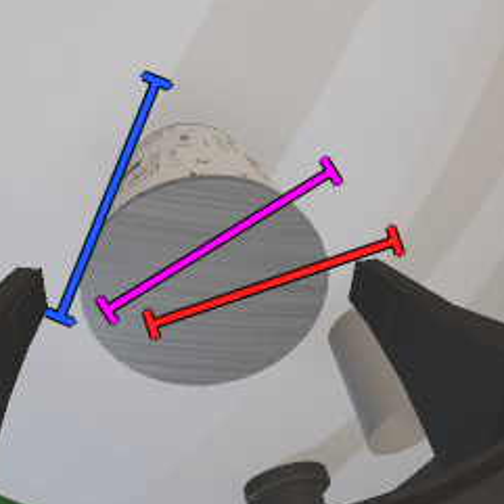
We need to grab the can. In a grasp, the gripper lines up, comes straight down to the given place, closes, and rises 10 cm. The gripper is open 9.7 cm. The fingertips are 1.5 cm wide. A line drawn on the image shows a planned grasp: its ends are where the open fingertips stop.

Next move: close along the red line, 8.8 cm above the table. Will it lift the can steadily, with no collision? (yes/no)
no
